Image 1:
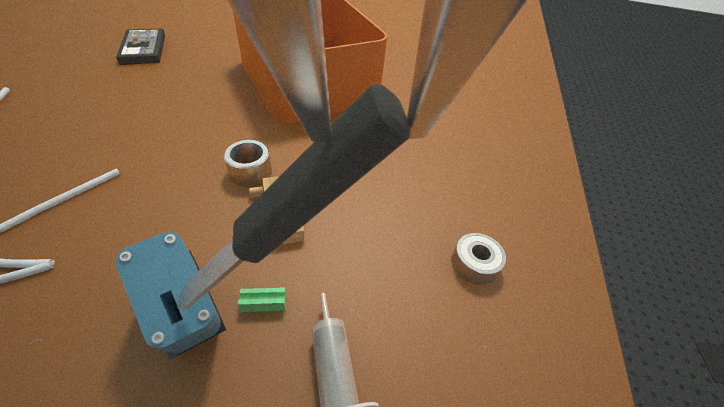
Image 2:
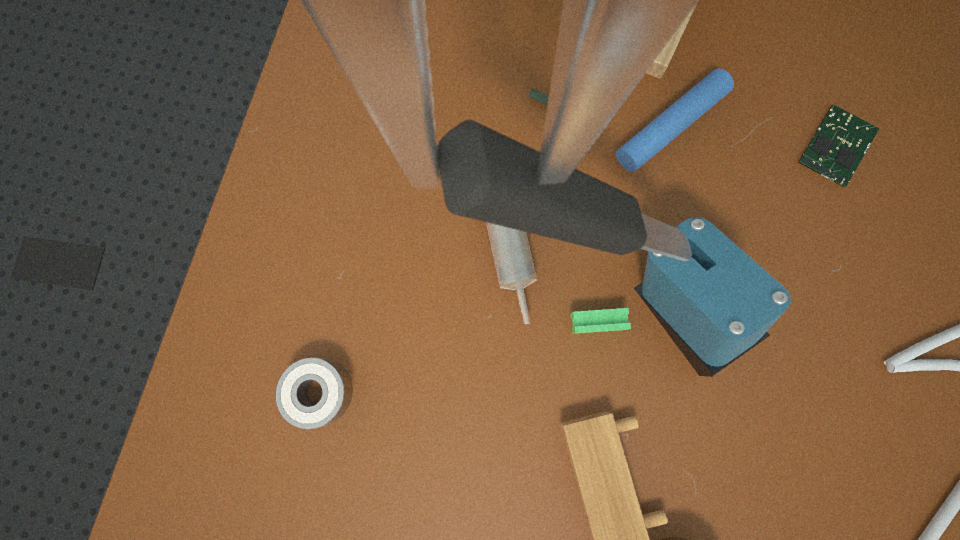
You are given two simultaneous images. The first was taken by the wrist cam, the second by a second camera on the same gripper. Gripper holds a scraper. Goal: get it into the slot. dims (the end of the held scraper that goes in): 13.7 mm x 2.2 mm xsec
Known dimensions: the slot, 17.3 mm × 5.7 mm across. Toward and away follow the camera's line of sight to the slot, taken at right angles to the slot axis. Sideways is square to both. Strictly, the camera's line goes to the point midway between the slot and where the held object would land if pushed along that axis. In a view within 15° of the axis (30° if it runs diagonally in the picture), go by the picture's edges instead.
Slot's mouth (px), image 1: [171, 307]
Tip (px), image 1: [179, 302]
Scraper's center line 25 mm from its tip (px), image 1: [202, 281]
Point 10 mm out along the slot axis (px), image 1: [166, 303]
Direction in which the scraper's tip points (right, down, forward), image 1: [-0.68, 0.53, 0.51]
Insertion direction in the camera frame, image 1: [-0.25, 0.41, 0.88]
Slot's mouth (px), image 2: [697, 254]
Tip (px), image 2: [689, 247]
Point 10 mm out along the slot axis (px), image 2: [701, 243]
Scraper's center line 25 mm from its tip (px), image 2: [668, 240]
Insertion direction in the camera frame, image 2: [0.23, 0.43, 0.87]
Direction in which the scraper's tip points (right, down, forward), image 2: [0.67, 0.08, 0.74]
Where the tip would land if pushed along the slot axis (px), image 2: [685, 257]
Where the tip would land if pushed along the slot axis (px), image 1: [182, 305]
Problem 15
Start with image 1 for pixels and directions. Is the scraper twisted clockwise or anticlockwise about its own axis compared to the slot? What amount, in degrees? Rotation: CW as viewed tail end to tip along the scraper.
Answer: 28° clockwise
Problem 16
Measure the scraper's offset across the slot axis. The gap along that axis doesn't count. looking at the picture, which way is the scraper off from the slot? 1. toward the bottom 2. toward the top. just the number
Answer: 2
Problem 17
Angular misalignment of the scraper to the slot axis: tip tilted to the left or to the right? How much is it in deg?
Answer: 30° left
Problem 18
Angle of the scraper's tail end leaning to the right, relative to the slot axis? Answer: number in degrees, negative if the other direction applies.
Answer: 30
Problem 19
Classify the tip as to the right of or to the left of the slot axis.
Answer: Right
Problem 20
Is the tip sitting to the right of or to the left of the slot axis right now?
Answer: Right
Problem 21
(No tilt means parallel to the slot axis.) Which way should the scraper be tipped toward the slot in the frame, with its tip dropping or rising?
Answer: rising
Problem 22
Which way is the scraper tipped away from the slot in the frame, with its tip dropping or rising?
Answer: dropping
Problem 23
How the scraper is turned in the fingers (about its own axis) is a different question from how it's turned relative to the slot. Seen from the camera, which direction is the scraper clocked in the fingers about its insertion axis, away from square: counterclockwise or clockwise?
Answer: counterclockwise
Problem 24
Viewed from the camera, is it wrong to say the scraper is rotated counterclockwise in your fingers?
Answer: No
